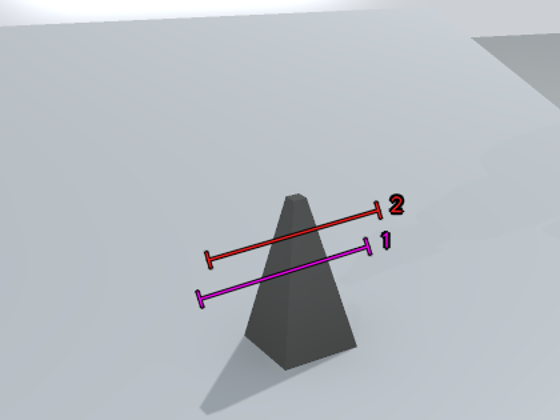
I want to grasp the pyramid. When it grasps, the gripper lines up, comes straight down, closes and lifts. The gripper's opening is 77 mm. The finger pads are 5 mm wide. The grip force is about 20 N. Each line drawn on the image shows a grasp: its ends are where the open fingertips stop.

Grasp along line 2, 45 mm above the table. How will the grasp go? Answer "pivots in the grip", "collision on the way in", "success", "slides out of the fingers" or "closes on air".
success
